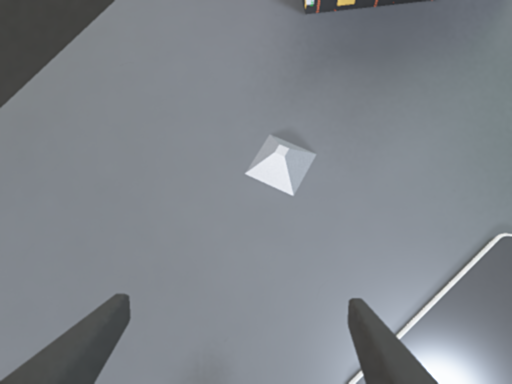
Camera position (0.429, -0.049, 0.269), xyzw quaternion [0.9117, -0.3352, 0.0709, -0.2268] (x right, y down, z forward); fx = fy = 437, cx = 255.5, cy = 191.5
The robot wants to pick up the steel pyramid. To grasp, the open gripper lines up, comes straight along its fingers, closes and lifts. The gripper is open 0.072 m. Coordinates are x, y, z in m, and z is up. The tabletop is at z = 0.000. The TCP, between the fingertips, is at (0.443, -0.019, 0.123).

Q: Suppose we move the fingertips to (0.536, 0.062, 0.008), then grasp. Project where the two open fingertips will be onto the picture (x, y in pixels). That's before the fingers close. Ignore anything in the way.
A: (227, 167) and (331, 168)

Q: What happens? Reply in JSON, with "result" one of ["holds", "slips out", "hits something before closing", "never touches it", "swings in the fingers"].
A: {"result": "slips out"}
